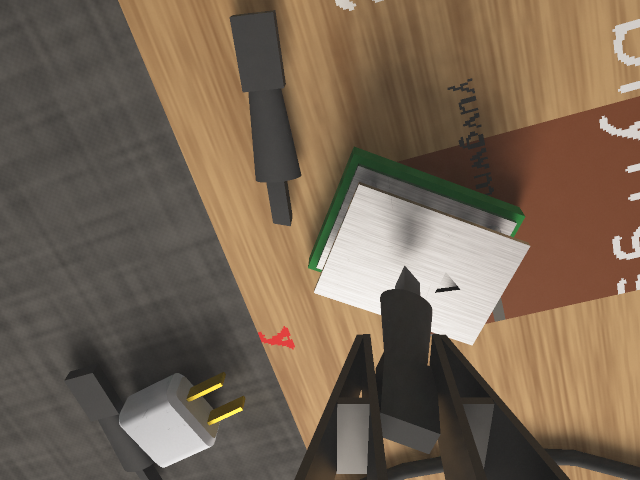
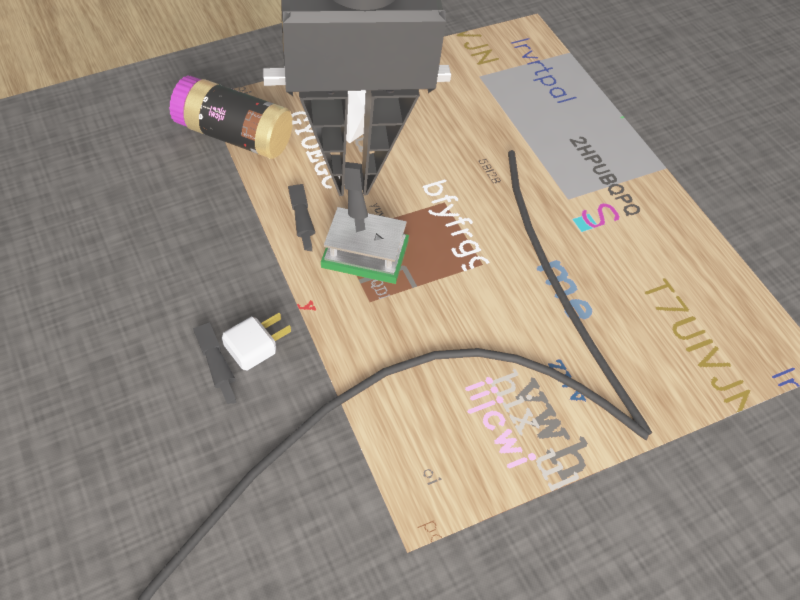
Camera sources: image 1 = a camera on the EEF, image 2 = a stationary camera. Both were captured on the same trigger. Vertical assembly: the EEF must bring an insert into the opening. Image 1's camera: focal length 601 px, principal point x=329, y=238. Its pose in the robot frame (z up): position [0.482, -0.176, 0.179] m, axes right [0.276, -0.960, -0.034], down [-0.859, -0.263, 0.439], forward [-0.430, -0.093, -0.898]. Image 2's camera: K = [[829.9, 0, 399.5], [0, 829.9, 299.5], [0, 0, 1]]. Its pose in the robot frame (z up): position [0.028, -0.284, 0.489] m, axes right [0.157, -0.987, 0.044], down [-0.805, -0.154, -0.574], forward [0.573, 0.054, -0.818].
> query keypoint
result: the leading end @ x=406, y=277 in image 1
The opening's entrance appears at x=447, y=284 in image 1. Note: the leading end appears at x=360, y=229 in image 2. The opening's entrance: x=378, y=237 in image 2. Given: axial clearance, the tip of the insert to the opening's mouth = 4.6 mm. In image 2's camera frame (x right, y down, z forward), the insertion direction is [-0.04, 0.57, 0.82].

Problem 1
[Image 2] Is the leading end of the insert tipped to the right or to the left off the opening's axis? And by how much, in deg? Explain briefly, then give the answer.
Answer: Leading end at x=360, y=229
50 mm back along its center line: x=353, y=179
If it were straight, that would be at x=360, y=181
The difference has a component of 6.8 px to the left
At about 1.5 px/mm, that's 6.8 / 1.5 = 4.5 mm
Its back end leans asin(4.5 / 50) = 5° that way, so its leading end points to the right
So: Right, 5°

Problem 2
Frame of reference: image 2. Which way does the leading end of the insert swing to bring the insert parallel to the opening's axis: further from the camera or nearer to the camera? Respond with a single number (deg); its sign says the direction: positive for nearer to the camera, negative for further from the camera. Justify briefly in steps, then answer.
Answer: If it were straight, the insert would be seen about 40° from end-on
It's seen about 41° from end-on
Its back end leans 41 - 40 = 1° further from the camera, so its leading end points nearer to the camera
So: -1

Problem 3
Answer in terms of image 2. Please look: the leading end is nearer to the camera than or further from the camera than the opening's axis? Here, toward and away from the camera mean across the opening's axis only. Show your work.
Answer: Image 2: leading end at x=360, y=229, opening at x=378, y=237
Image 1: leading end at x=406, y=277, opening at x=447, y=284
Let g be the gap along the axis, d the offset away from image 2's camera, and s the offset to the right in image 2
s ≈ -13.0 mm
In image 2 it looks 5.4 mm out along the axis: 0.63 g + 0.77 d + 0.01 s = 5.4
In image 1 it looks -4.9 mm out along the axis: 0.52 g - 0.77 d + 0.36 s = -4.9
Solving: g = 4.6 mm, d = 3.4 mm
So: Further
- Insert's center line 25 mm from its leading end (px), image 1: x=406, y=324
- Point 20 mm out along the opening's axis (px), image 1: x=457, y=323
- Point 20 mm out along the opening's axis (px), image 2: x=378, y=219
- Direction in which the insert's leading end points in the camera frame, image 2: [0.05, 0.59, 0.81]
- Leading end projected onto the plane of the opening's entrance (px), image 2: x=360, y=233
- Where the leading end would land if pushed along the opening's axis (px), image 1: x=405, y=269

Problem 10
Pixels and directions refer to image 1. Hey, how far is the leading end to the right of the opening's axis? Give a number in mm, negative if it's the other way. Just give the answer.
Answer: -10.8

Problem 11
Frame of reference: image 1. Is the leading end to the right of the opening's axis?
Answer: No
